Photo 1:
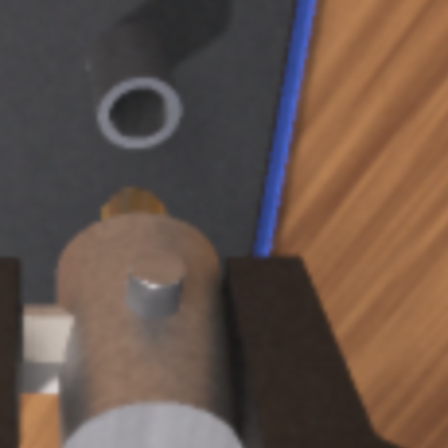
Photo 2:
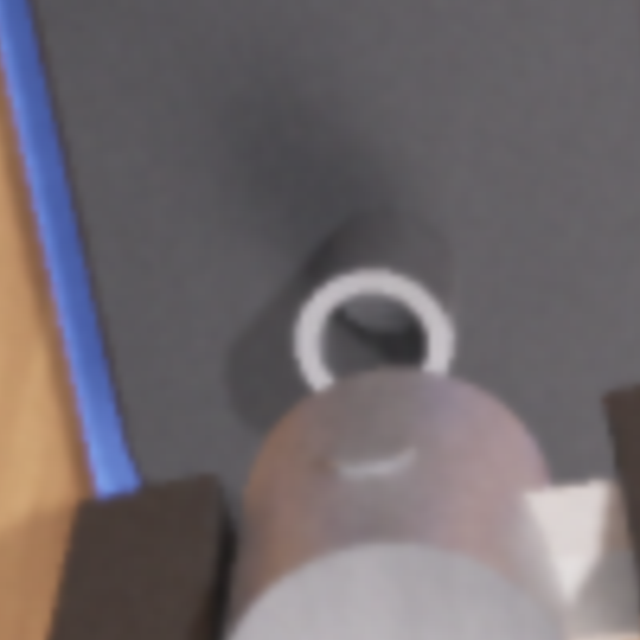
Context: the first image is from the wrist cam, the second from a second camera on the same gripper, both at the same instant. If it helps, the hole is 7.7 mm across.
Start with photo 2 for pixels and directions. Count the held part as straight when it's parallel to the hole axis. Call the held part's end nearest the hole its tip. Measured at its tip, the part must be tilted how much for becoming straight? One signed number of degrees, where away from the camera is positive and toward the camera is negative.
-4°

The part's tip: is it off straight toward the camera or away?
Away, by 4°.
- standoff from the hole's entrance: 19 mm
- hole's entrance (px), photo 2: [373, 344]
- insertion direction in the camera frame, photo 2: [0.11, -0.42, 0.90]
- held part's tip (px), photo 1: [132, 204]
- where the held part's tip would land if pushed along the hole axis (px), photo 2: [419, 335]
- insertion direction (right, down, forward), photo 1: [-0.07, -0.64, 0.76]
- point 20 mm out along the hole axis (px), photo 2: [348, 463]
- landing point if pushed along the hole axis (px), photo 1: [114, 115]

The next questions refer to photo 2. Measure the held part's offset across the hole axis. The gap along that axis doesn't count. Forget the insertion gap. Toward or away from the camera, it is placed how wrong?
Too much toward the camera

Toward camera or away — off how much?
1 mm toward the camera.
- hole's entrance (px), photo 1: [139, 113]

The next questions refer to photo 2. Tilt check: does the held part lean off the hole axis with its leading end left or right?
left

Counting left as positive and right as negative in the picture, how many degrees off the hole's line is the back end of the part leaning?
-3°
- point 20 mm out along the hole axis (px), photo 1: [161, 209]
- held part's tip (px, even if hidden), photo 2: [400, 445]
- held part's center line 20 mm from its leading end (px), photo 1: [141, 325]

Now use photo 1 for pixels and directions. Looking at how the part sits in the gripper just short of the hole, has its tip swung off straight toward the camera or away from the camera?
Its tip has swung 2° toward the camera.

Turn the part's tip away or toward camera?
away
